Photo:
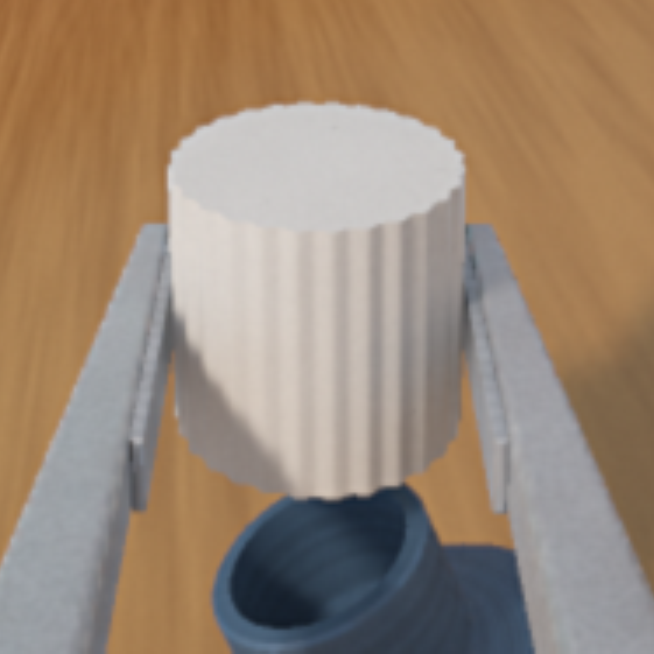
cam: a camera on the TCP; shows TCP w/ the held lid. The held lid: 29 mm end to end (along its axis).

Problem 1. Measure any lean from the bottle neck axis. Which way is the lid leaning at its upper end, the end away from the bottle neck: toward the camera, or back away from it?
Toward the camera

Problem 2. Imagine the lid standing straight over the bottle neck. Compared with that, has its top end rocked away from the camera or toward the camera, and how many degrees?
Toward the camera, 6 degrees.

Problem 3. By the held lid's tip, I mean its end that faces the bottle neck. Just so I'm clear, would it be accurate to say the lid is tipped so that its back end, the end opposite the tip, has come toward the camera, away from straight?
Yes

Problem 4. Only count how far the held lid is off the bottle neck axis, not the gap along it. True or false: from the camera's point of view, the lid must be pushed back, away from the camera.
False

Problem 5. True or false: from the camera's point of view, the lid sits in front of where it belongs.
False

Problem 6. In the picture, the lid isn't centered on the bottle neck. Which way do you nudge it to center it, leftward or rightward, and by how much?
Leftward, 6.8 mm

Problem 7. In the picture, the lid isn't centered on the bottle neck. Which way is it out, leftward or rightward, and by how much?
Rightward, 6.8 mm

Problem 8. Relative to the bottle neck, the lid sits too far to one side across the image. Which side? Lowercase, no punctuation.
right

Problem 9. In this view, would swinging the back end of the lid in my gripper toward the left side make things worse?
No

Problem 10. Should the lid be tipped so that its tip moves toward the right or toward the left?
Its tip should move toward the right.

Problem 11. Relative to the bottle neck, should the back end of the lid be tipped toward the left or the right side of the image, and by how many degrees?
Toward the left side, 21 degrees
